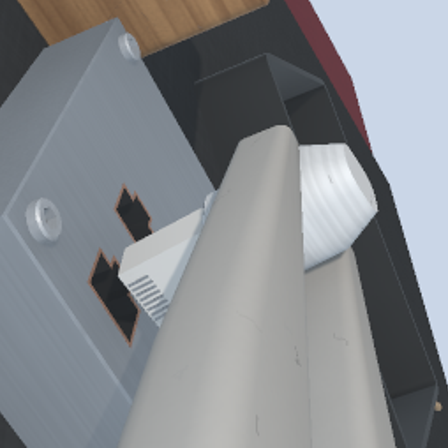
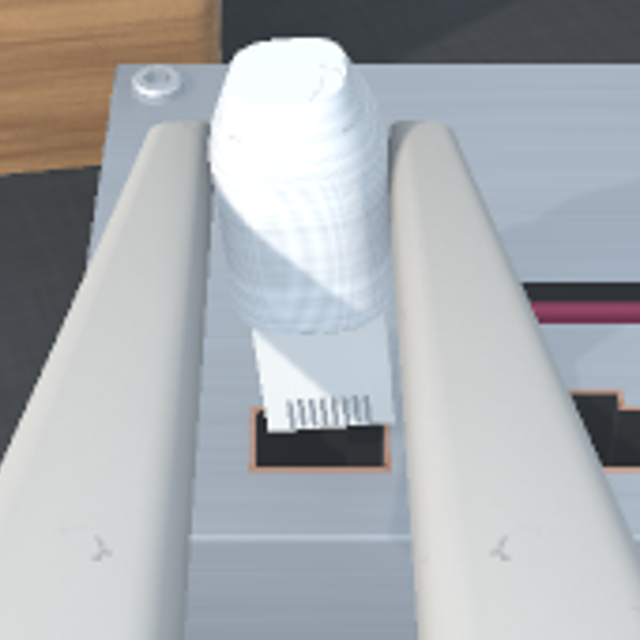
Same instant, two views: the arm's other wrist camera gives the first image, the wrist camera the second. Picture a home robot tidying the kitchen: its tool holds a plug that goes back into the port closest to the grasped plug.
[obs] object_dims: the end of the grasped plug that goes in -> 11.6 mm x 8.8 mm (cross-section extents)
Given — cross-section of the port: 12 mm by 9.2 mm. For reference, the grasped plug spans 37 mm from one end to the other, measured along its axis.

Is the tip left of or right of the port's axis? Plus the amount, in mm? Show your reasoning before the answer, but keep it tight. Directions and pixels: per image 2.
Tip at (331, 403), port at (319, 439)
Gap along the axis ≈ 3.8 mm
Pushed straight in, it lands at (331, 431)
Its miss has a component of 11.0 px right
Scale that way ≈ 10.63 px/mm
Offset = 11.0 / 10.63 = 1.0 mm
Final answer: 1.0 mm right

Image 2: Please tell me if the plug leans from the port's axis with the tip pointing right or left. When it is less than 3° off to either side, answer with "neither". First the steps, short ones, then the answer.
Tip at (331, 403)
30 mm back along its center line: (297, 144)
If it were straight, that would be at (334, 152)
The difference has a component of 38.0 px left
At about 11.93 px/mm, that's 38.0 / 11.93 = 3.2 mm
Its back end leans asin(3.2 / 30) = 6° that way, so its tip points right
Final answer: right

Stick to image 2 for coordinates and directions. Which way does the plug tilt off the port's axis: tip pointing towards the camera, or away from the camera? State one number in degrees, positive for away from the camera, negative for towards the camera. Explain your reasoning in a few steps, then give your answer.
Tip at (331, 403)
30 mm back along its center line: (297, 144)
If it were straight, that would be at (334, 152)
The difference has a component of 8.7 px away from the camera
At about 7.54 px/mm, that's 8.7 / 7.54 = 1.2 mm
Its back end leans asin(1.2 / 30) = 2° that way, so its tip points towards the camera
Final answer: -2

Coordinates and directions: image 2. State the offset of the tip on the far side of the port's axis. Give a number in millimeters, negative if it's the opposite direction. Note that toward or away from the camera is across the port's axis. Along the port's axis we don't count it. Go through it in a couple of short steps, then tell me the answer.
Image 2: tip at (331, 403), port at (319, 439)
Image 1: tip at (142, 289), port at (115, 297)
Let g be the gap along the axis, d the offset away from image 2's camera, and s the offset to the right in image 2
s ≈ 1.0 mm
In image 2 it looks 3.2 mm out along the axis: 0.67 g + 0.75 d = 3.2
In image 1 it looks 4.0 mm out along the axis: 0.9 g + 0.38 d + 0.23 s = 4.0
Solving: g = 3.8 mm, d = 0.8 mm
Final answer: 0.8

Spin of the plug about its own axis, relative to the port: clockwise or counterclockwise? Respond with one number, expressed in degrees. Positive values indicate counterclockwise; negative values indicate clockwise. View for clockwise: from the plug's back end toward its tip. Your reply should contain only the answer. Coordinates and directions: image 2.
0

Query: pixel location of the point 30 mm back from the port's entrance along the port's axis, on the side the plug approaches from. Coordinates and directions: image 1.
(298, 228)

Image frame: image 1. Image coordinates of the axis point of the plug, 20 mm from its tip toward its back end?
(255, 231)

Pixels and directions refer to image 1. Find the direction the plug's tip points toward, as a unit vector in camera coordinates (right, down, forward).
[-0.86, 0.48, 0.16]

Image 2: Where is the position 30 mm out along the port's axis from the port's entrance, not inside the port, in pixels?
(322, 194)

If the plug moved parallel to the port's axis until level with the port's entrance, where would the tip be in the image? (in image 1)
(119, 298)

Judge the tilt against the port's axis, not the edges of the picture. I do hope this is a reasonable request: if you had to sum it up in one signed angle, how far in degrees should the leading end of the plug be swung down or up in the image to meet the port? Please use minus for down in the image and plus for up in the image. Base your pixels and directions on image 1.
+6°

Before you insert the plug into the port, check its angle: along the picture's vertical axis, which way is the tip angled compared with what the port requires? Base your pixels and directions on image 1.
Down
